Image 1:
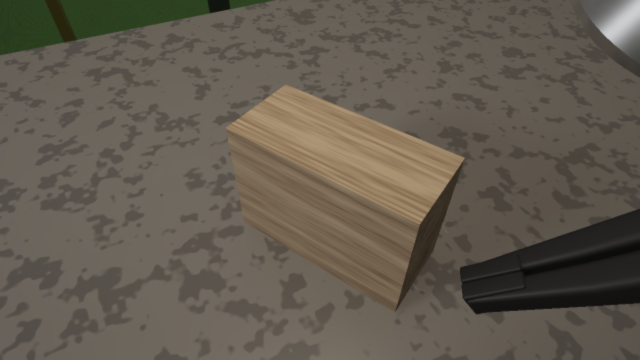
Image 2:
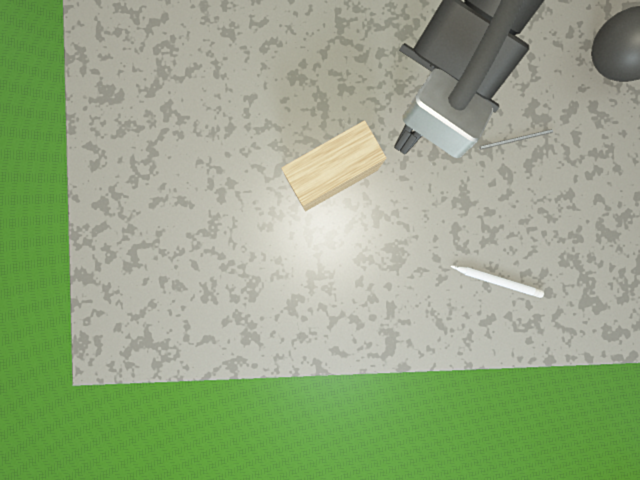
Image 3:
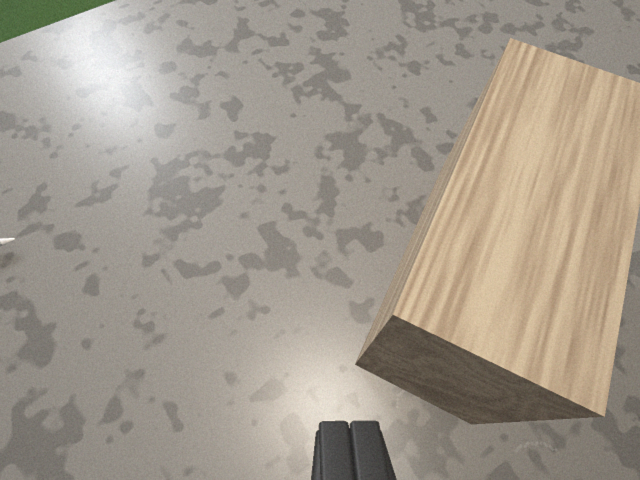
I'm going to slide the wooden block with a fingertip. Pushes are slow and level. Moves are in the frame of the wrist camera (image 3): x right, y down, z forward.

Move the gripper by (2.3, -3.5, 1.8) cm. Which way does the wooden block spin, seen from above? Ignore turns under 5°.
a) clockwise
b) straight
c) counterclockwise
a

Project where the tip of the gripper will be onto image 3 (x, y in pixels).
(429, 271)

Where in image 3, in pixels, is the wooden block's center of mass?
(489, 242)

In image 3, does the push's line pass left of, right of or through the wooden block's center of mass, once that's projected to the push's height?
Left of it

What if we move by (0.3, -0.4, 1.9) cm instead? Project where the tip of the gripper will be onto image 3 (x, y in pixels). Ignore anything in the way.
(352, 388)

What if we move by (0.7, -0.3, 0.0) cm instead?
(378, 423)
